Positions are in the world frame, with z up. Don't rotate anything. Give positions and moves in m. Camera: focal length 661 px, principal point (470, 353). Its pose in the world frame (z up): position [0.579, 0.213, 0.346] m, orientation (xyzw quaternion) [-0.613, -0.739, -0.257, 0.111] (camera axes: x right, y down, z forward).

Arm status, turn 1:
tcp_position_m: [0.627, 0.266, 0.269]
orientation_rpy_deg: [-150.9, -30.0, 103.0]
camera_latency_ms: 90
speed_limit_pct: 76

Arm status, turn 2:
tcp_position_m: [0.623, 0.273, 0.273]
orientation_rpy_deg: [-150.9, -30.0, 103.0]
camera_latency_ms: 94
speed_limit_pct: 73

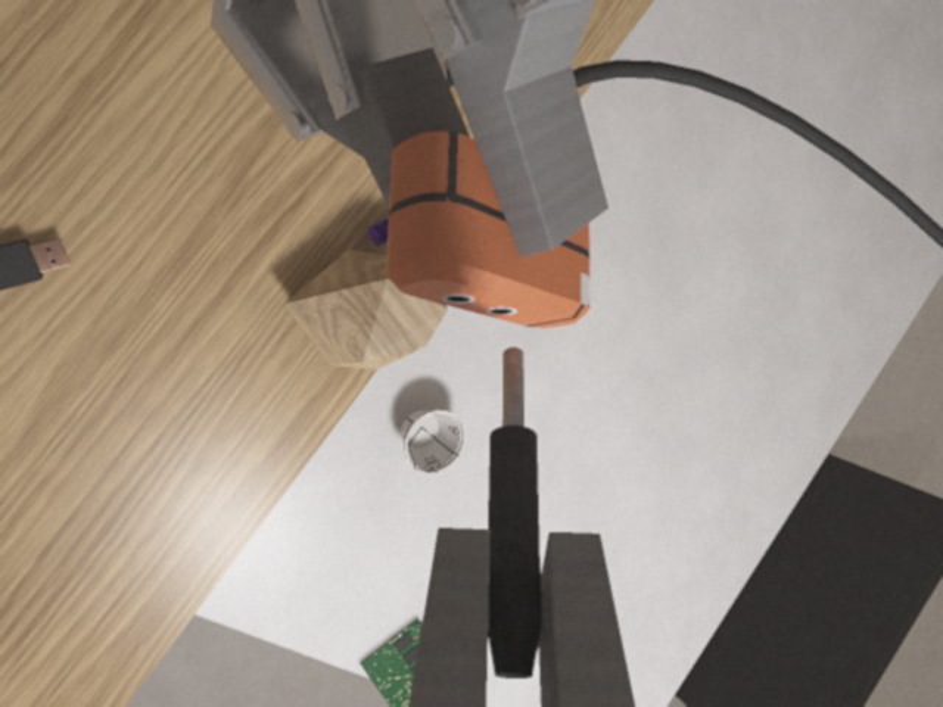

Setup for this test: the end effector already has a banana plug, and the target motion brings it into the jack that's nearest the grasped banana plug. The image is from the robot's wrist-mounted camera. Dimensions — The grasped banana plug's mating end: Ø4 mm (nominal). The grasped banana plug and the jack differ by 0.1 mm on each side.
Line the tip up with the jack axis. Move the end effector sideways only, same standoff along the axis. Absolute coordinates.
[0.623, 0.270, 0.273]

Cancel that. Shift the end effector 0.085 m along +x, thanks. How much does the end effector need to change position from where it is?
[0.085, 0.000, 0.000]

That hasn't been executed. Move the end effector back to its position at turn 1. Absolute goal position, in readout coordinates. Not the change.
[0.627, 0.266, 0.269]
